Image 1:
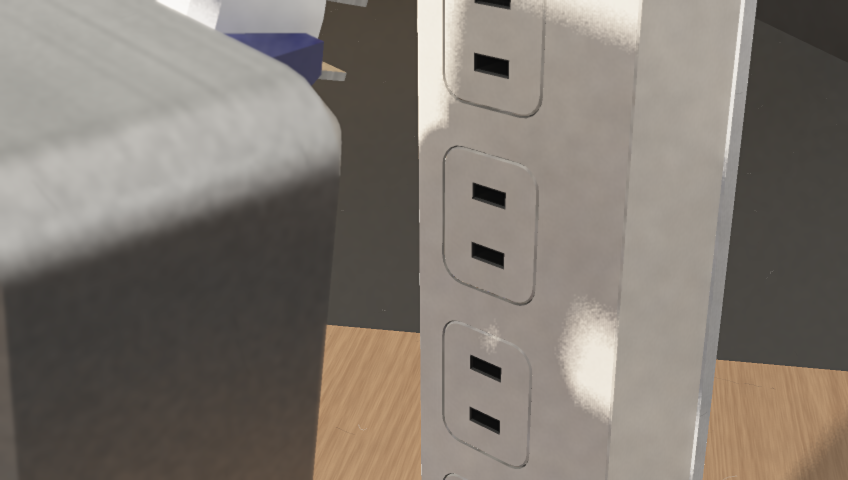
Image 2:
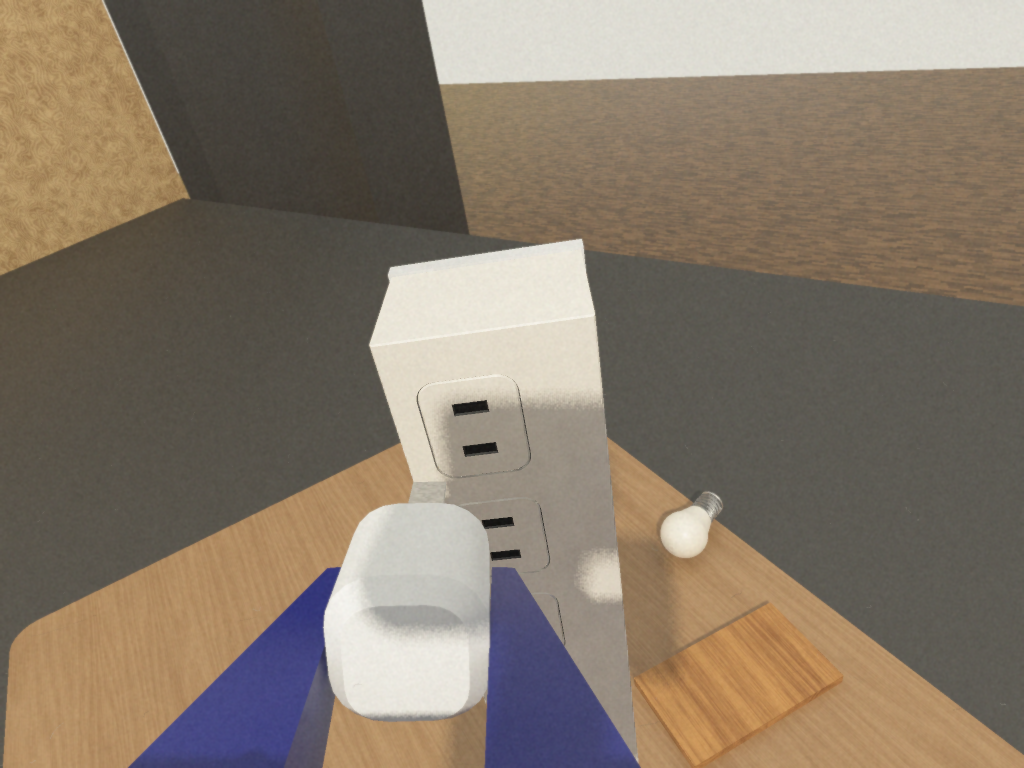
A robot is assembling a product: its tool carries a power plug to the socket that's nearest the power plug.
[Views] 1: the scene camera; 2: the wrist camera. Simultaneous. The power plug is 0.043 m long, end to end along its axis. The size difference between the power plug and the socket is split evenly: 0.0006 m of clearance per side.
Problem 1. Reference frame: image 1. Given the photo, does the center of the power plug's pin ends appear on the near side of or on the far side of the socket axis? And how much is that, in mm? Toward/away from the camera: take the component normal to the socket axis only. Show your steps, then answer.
Image 1: tip at (344, 34), socket at (491, 31)
Image 2: tip at (431, 513), socket at (475, 429)
Let g be the gap along the axis, d the offset away from image 1's camera, and s the offset downward in image 1
s ≈ -6.3 mm
In image 1 it looks 23.6 mm out along the axis: 0.66 g + 0.75 d + 0.02 s = 23.6
In image 2 it looks -7.7 mm across the axis (right is positive): -0.83 d + 0.56 s = -7.7
Solving: g = 30.2 mm, d = 5.0 mm
Answer: 5.0 mm to the far side

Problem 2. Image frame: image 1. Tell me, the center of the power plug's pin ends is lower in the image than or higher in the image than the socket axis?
Higher

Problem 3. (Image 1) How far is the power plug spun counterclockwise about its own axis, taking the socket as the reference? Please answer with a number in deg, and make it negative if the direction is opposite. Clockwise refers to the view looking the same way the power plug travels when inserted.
-9

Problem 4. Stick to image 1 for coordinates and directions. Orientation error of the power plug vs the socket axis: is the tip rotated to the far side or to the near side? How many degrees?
10° to the far side

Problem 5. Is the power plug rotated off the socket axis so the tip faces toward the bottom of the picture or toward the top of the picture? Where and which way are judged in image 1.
Down

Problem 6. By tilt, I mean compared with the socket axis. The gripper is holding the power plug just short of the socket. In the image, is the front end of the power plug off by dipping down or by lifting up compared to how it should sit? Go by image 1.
down
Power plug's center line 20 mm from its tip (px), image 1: (259, 22)
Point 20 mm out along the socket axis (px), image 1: (417, 53)
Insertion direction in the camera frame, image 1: [0.68, -0.31, 0.66]
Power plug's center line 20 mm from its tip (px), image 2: (421, 571)
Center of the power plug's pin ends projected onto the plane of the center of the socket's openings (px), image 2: (443, 419)
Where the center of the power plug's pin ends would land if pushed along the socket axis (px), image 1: (463, 3)
